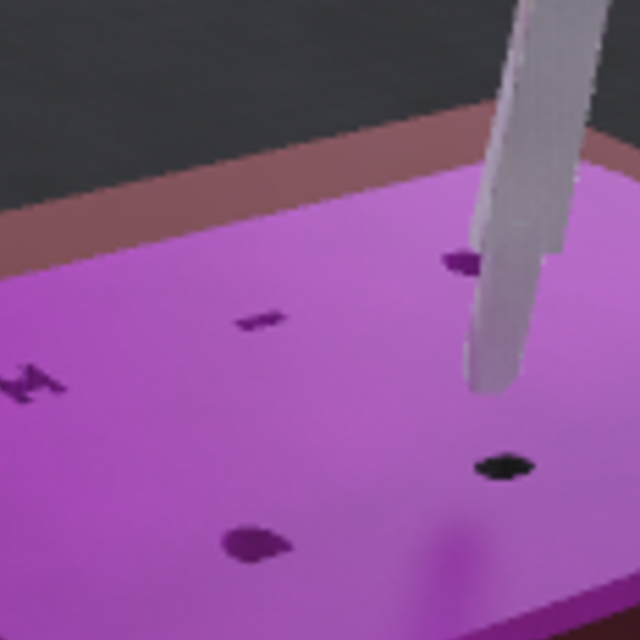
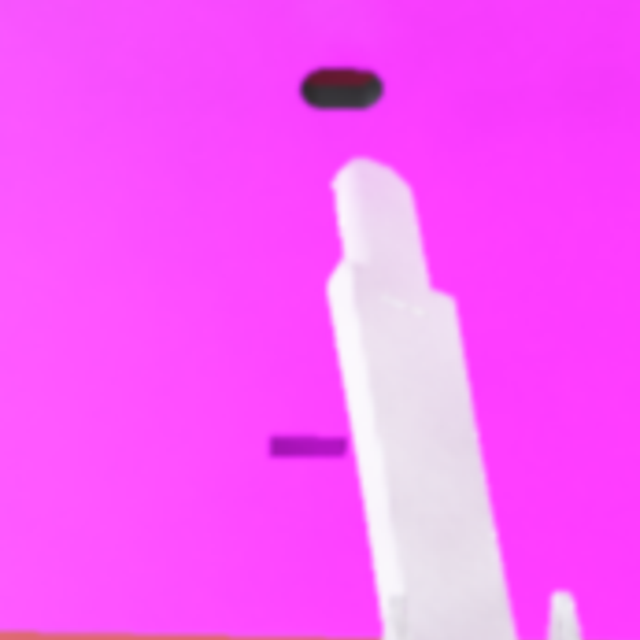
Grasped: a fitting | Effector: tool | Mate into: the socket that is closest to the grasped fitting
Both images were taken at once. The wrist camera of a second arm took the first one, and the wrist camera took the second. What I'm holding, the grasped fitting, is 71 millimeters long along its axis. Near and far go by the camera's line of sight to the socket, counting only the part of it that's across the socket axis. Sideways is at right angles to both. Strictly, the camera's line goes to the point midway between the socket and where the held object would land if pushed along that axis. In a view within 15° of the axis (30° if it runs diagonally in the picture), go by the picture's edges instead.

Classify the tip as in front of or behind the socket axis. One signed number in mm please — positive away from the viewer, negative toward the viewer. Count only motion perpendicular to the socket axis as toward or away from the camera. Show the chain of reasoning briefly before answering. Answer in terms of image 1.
Image 1: tip at (486, 389), socket at (504, 466)
Image 2: tip at (370, 173), socket at (341, 89)
Let g be the gap along the axis, d the offset away from image 1's camera, and s the offset to the right in image 1
s ≈ -2.5 mm
In image 1 it looks 6.1 mm out along the axis: 0.88 g + 0.47 d = 6.1
In image 2 it looks 0.9 mm across the axis (right is positive): -0.9 d - 0.43 s = 0.9
Solving: g = 6.8 mm, d = 0.2 mm
Final answer: 0.2
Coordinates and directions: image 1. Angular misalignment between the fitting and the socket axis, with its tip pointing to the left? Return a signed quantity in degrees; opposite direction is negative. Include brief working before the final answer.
Tip at (486, 389)
30 mm back along its center line: (551, 63)
If it were straight, that would be at (546, 61)
The difference has a component of 5.7 px to the right
At about 13.11 px/mm, that's 5.7 / 13.11 = 0.4 mm
Its tail end leans asin(0.4 / 30) = 1° that way, so its tip points to the left
Final answer: 1
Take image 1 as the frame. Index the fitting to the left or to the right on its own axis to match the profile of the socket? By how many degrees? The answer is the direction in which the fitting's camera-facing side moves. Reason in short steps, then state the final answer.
Across its tip, its midline runs from (469, 390) to (503, 389)
Matched to the socket, that would run from (473, 393) to (499, 386)
So it's rolled about 23° to the left
Final answer: 23° right
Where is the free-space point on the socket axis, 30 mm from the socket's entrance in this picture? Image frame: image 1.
(564, 145)
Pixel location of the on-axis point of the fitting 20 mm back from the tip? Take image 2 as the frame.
(402, 358)
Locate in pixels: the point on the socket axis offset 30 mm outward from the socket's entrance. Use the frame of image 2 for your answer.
(388, 366)
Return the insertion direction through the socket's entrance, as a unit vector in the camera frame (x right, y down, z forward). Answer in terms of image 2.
[0.00, -0.52, 0.86]
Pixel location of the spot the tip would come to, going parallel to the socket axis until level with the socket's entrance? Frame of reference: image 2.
(360, 117)
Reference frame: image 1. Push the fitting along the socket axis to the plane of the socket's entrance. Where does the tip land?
(473, 459)
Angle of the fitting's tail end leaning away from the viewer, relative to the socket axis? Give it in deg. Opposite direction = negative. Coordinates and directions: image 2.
-1
